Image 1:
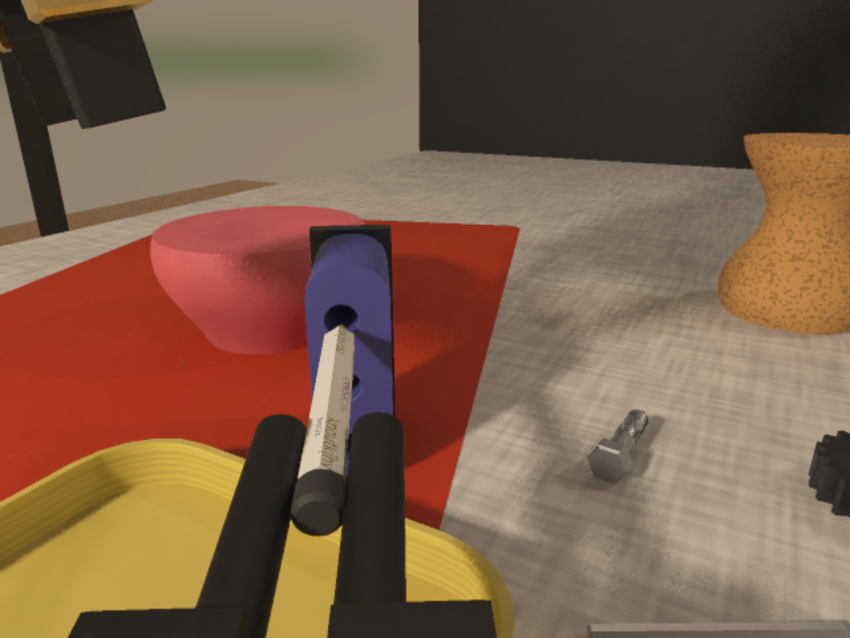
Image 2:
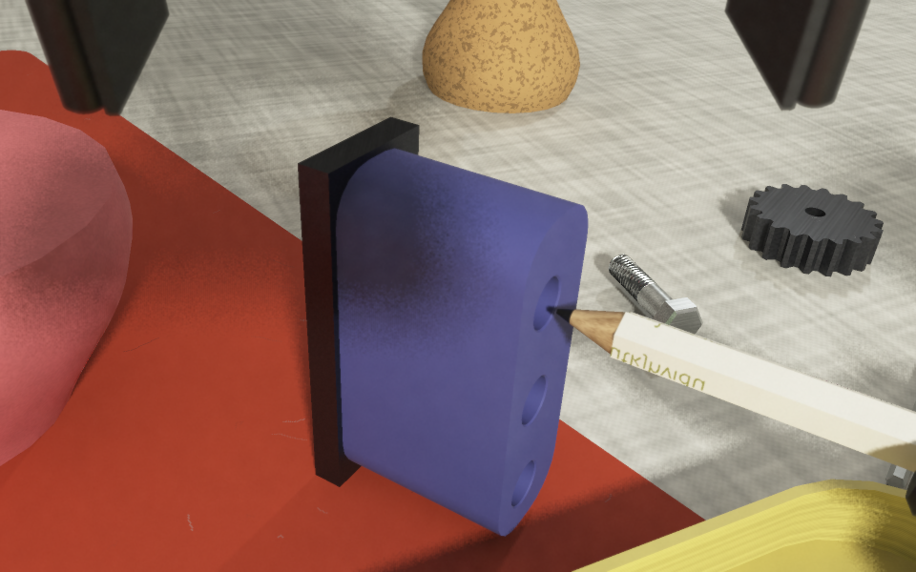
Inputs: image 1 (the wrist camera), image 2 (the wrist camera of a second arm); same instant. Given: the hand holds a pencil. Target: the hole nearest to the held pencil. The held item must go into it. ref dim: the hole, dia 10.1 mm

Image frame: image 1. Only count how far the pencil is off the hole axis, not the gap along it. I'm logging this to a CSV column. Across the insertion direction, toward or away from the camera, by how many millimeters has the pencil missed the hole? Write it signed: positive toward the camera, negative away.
-0.7
